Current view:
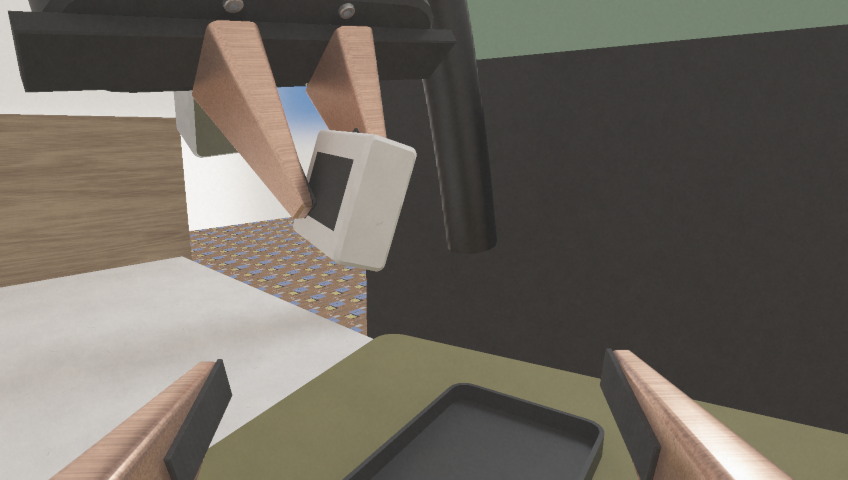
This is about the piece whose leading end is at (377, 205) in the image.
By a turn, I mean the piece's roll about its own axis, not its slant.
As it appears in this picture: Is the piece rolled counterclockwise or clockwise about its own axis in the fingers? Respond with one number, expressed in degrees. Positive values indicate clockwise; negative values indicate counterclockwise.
23

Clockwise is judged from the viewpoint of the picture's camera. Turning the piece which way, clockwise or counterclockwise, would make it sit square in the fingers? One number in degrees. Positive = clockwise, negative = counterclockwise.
-23
